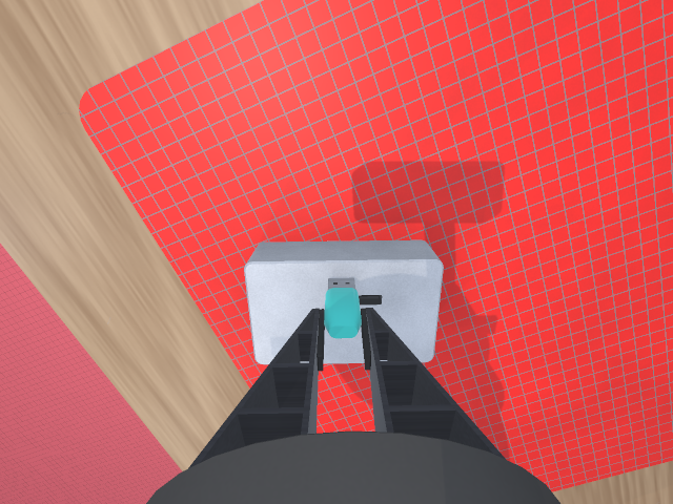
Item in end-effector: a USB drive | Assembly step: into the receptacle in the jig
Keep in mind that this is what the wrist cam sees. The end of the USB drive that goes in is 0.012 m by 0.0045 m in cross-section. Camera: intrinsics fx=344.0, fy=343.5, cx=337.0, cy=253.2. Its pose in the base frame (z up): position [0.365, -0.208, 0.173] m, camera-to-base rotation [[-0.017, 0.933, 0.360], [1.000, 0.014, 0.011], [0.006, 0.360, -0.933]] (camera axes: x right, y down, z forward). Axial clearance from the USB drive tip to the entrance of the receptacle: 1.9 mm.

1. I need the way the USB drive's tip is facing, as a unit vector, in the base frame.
[0.00, 0.00, -1.00]
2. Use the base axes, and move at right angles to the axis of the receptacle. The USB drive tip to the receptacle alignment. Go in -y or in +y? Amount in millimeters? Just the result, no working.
13 mm +y
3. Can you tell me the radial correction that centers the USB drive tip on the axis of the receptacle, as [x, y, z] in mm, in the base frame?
[10.2, 13.2, 0.0]
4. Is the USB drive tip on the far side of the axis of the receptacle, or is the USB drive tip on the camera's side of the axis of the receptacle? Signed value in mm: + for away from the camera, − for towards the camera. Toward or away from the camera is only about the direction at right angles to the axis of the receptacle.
-12
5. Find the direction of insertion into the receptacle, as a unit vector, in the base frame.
[0.00, 0.00, -1.00]
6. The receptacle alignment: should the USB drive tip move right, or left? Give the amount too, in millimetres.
12 mm right
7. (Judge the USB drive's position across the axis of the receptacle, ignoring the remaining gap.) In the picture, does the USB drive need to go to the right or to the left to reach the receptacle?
It needs to go to the right.
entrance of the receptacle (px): (368, 300)
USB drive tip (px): (341, 282)
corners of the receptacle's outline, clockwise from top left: (355, 295), (382, 295), (381, 304), (355, 305)
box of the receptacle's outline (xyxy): [355, 295, 382, 305]
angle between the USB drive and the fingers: 8.5°
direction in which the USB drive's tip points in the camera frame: [-0.01, -0.36, 0.93]
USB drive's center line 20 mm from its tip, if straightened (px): (342, 303)
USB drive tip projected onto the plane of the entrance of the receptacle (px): (341, 280)
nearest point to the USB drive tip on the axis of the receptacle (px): (368, 302)
